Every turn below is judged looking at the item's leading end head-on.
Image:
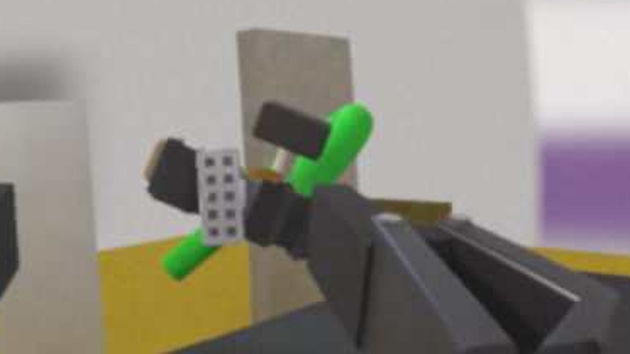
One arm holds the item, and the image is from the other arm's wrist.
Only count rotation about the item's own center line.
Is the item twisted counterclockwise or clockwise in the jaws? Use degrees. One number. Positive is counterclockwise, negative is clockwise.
+26

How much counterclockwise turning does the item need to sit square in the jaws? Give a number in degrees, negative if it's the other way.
-26
